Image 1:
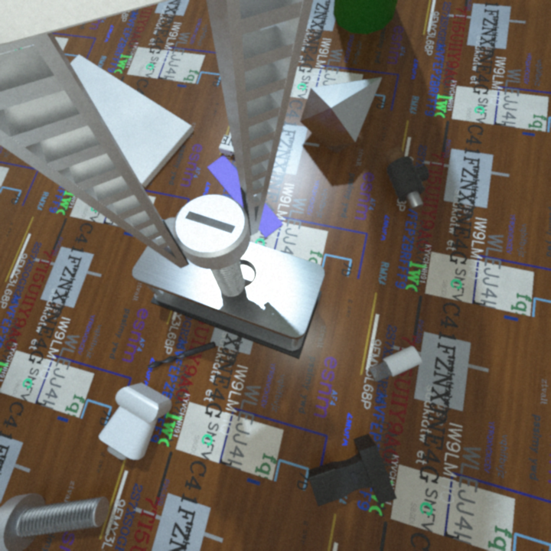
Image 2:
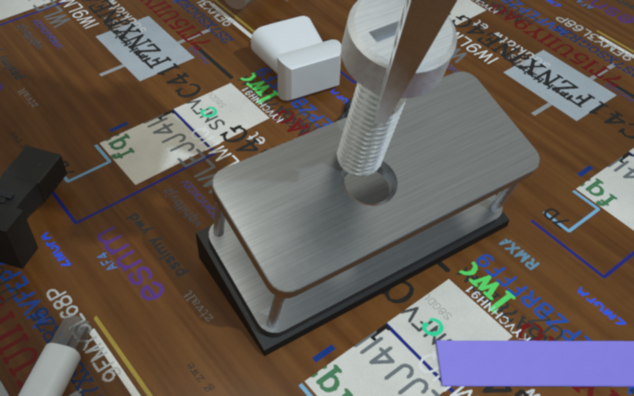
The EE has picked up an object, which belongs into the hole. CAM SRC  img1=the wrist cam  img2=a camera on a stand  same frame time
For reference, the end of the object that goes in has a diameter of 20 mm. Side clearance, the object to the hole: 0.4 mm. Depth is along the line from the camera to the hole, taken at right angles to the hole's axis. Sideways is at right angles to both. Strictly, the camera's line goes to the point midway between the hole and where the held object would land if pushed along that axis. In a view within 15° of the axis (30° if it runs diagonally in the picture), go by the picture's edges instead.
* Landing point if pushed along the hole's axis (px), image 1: (232, 285)
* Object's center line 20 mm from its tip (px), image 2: (368, 131)
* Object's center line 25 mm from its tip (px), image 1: (227, 270)
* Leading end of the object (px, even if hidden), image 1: (231, 284)
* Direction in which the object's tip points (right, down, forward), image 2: [-0.14, 0.50, 0.85]
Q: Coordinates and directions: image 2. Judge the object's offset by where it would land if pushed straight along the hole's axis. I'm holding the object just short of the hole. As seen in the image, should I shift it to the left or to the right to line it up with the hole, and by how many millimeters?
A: To the right, 7.6 mm
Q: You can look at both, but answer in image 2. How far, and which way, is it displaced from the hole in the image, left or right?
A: 7.6 mm left
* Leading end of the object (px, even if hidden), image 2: (358, 158)
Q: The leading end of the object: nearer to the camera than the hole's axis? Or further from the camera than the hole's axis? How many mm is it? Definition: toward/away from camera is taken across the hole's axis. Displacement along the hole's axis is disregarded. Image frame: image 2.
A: 8.5 mm further
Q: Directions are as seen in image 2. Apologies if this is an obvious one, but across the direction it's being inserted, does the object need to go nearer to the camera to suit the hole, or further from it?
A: nearer
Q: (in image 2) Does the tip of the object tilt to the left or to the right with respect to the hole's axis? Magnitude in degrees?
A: 1° right
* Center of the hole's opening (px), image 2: (369, 180)
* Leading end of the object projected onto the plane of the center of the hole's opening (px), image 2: (358, 158)
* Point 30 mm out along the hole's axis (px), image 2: (385, 140)
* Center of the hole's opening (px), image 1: (240, 273)
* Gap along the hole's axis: 0.3 mm
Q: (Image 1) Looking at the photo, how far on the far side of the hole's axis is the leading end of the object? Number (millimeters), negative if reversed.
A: -7.6
